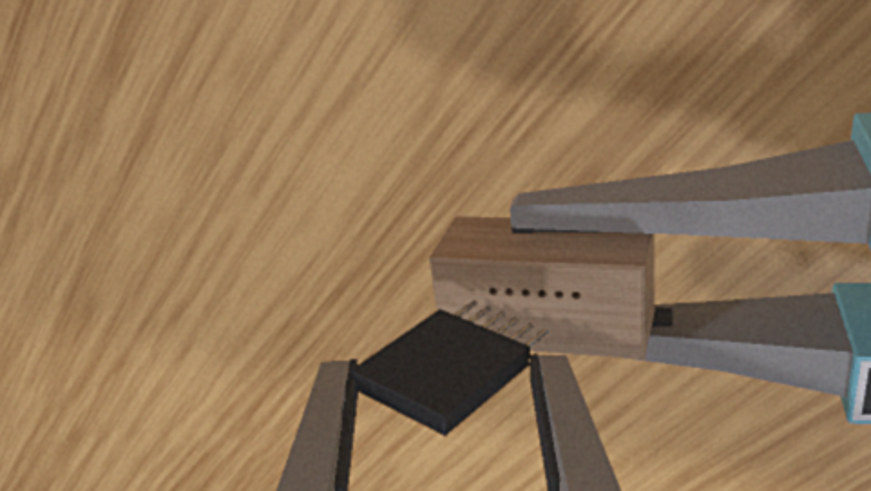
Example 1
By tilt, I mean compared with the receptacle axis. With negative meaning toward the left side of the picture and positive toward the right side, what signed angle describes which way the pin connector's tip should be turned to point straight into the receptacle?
-21°
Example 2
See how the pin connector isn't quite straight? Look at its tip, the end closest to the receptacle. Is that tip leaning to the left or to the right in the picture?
Right
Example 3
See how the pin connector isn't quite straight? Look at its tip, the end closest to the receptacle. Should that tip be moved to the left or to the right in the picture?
Left
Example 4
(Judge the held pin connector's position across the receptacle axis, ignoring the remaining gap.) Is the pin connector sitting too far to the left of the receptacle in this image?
Yes
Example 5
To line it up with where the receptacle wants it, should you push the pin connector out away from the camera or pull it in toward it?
Pull in
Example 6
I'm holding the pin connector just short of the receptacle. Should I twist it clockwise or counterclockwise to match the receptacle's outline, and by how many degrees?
Counterclockwise, 6 degrees.
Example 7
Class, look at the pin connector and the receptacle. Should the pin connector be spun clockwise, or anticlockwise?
anticlockwise
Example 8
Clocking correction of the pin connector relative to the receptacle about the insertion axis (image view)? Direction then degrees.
CCW 6 deg
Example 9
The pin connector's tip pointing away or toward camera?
toward
